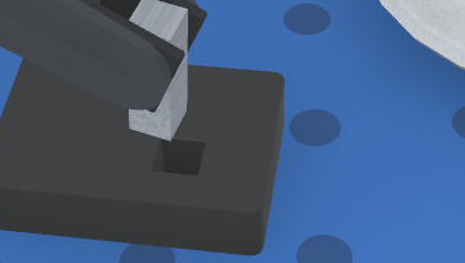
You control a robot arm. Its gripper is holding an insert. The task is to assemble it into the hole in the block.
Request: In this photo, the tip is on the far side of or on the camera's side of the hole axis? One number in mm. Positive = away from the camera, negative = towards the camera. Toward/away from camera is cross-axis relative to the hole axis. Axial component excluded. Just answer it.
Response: -9.8
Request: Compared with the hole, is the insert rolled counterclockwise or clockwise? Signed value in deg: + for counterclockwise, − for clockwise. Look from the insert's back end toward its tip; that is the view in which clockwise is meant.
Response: -11
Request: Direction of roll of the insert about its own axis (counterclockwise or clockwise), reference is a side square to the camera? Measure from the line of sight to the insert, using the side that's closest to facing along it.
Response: clockwise
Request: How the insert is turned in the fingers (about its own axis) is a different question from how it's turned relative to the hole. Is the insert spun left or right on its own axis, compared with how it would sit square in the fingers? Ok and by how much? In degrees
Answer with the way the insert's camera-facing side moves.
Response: 0°
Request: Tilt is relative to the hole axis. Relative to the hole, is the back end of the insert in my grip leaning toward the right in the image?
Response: Yes
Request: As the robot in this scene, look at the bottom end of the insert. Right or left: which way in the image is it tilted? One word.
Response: left
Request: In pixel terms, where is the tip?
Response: [158, 119]
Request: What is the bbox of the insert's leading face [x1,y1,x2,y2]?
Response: [129, 98, 187, 141]
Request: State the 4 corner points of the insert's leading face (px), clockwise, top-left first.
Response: [146, 98], [187, 110], [170, 141], [129, 128]
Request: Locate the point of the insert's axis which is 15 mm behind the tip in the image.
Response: [157, 70]
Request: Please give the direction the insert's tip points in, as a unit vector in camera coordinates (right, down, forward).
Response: [-0.03, 0.60, 0.80]
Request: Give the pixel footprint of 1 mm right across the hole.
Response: 4.2
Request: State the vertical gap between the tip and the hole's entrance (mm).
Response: 23.0
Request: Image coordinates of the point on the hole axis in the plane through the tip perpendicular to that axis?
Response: [172, 86]
